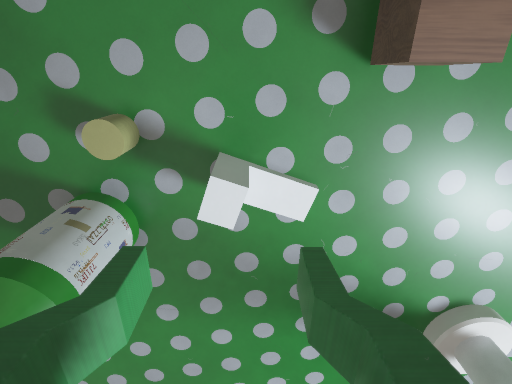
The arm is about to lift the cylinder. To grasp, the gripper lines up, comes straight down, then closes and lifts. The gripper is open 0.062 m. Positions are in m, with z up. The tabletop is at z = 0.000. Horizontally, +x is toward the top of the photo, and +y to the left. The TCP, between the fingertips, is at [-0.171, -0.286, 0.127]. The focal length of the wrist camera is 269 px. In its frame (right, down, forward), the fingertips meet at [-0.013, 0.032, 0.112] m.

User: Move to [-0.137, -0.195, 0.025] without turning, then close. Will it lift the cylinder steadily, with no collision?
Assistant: Yes.

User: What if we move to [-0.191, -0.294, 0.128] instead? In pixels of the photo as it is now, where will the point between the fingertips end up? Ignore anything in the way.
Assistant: [244, 307]

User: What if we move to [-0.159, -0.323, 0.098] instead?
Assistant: [302, 211]

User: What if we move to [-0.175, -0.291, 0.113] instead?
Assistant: [239, 255]

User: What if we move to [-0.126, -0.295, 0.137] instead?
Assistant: [245, 177]

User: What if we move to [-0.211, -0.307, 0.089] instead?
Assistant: [268, 280]

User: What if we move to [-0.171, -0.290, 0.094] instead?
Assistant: [238, 227]

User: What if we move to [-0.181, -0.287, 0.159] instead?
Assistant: [221, 359]
